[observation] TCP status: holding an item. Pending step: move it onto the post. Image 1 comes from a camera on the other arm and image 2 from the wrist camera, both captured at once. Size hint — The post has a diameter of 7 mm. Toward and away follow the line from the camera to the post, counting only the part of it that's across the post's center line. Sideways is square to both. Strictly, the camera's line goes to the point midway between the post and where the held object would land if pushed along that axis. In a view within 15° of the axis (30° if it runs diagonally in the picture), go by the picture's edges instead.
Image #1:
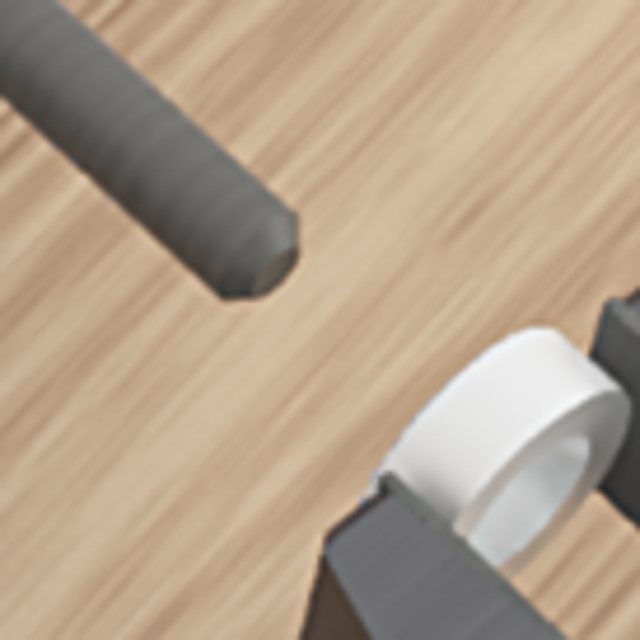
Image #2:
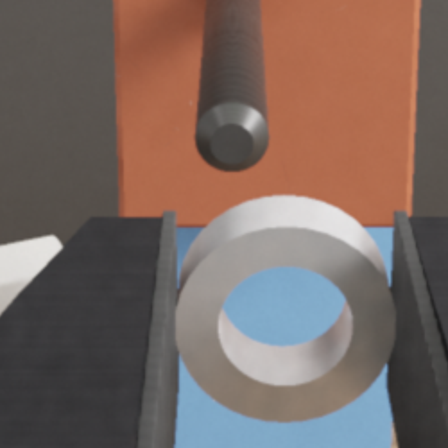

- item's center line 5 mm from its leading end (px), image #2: [285, 321]
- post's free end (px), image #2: [231, 144]
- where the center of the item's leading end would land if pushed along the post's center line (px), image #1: [314, 315]
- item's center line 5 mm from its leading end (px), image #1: [514, 497]
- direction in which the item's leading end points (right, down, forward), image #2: [0.00, -0.29, 0.96]
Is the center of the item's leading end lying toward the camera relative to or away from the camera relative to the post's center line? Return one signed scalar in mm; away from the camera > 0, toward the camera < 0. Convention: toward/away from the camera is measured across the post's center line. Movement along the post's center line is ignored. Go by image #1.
9.4
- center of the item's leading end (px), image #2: [283, 290]
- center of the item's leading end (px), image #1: [454, 442]
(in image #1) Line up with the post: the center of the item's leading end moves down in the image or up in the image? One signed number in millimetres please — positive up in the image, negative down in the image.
0.4
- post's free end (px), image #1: [276, 273]
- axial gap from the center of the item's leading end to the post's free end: 11.9 mm
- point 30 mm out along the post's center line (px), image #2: [230, 313]
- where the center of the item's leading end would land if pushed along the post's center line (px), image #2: [278, 226]
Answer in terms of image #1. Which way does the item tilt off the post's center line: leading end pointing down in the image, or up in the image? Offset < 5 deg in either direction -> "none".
none
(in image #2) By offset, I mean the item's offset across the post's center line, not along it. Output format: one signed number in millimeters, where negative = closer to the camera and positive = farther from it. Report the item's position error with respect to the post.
8.5
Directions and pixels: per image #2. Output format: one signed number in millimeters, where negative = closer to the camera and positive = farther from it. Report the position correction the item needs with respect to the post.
-8.5
